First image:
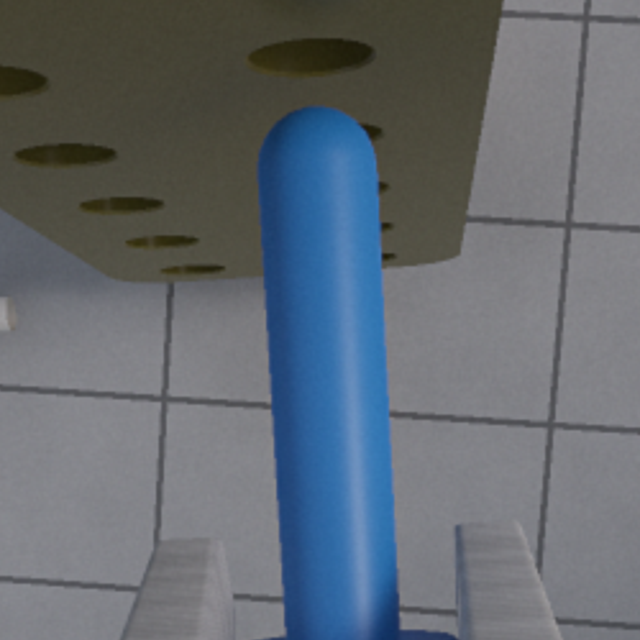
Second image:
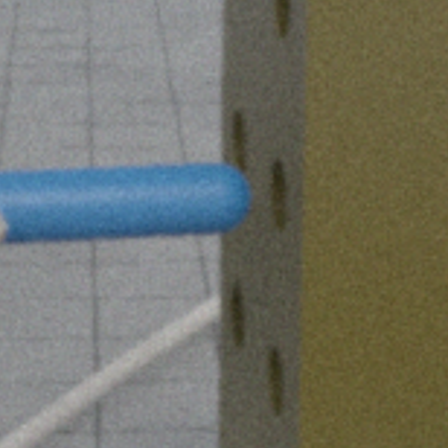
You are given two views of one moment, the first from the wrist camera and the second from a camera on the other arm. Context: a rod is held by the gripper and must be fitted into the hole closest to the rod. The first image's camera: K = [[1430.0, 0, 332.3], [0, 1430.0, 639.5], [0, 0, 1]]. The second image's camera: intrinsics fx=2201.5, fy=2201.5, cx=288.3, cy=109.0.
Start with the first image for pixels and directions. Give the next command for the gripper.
It's lined up and straight, so slide it straight in.
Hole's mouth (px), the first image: [310, 58]
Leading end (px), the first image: [313, 108]
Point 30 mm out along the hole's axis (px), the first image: [331, 429]
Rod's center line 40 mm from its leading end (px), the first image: [340, 595]
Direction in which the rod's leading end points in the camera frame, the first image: [-0.06, -0.99, -0.11]
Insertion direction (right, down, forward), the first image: [-0.06, -0.99, -0.11]
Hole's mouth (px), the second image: [278, 196]
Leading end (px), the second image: [249, 196]
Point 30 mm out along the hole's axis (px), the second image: [59, 206]
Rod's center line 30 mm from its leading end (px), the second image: [29, 206]
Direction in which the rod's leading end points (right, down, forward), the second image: [0.98, -0.03, 0.22]
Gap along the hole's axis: 4.0 mm
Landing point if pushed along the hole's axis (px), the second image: [278, 195]
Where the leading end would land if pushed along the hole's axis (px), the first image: [310, 58]

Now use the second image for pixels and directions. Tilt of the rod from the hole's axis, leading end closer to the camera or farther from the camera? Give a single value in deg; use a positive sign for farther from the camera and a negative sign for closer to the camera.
0
